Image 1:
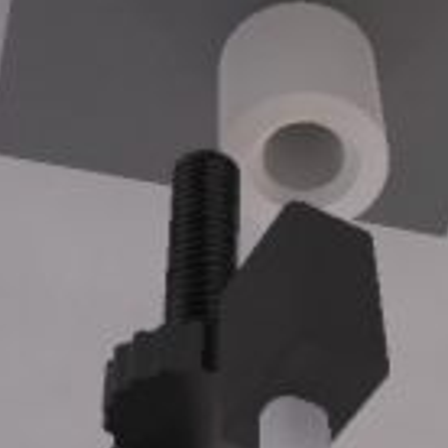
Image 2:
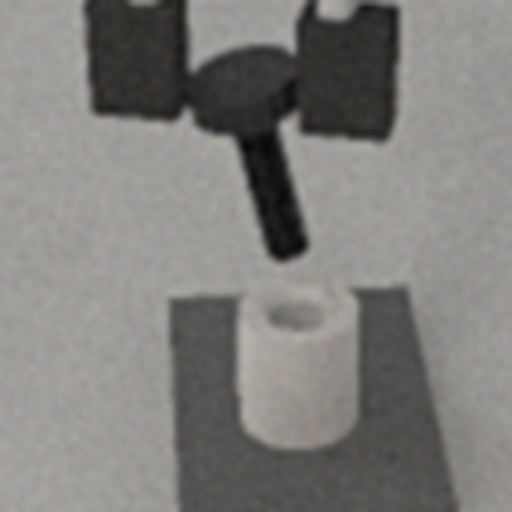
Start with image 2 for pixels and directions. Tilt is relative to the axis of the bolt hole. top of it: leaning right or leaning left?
left
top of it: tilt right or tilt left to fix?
right
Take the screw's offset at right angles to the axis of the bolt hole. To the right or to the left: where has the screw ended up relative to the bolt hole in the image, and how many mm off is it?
To the left, 1.2 mm
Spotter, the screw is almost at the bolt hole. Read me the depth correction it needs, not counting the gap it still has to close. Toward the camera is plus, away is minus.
+8.6 mm
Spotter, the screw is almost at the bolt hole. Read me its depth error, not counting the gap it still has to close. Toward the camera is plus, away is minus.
-8.6 mm
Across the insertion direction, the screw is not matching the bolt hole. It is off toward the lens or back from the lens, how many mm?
Back from the lens, 8.6 mm.
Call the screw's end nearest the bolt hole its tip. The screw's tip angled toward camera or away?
away
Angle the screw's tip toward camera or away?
toward
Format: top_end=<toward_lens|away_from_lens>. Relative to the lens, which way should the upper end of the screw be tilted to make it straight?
top_end=away_from_lens
